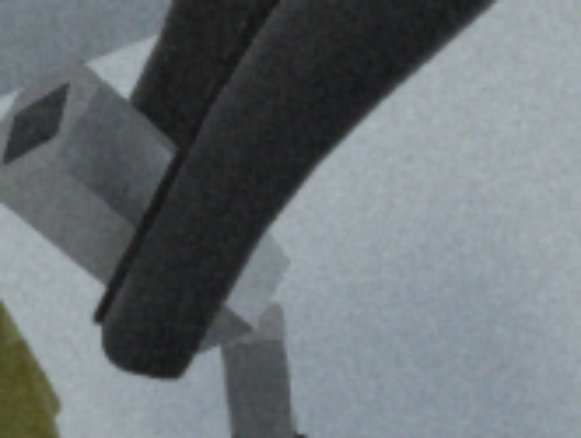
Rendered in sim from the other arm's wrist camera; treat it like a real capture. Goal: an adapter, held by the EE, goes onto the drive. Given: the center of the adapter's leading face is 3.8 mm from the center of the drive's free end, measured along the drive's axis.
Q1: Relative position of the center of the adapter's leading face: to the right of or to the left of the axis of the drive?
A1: Left
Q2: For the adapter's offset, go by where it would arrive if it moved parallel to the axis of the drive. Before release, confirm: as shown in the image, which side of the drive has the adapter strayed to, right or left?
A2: Left
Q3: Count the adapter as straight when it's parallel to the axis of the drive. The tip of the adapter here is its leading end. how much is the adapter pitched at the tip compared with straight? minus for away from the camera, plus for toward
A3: -11°
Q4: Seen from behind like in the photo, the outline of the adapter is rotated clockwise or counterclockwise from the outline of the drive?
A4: clockwise
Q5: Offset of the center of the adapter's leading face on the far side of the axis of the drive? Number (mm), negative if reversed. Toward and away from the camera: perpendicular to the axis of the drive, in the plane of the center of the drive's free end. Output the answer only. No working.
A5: -0.1
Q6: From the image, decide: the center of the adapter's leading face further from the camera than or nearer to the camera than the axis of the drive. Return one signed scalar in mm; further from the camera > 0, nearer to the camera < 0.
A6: -0.1
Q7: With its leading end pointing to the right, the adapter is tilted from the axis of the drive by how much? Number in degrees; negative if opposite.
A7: +34
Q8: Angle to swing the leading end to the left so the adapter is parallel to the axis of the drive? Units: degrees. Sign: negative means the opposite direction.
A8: +34
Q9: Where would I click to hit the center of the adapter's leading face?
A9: (231, 291)
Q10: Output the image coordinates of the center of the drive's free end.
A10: (251, 323)
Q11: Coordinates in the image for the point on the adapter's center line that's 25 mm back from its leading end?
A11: (45, 132)
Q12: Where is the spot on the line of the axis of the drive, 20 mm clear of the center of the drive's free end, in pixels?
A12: (229, 133)
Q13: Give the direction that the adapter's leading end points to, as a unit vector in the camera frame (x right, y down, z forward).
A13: [0.62, 0.59, 0.52]
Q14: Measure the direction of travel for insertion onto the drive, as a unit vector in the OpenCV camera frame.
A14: [0.09, 0.89, 0.45]
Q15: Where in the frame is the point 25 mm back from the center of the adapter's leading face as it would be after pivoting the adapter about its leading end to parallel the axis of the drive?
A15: (201, 43)
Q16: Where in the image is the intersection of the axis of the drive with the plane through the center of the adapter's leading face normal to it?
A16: (247, 289)
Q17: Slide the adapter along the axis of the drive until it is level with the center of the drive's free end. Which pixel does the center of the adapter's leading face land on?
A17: (235, 326)
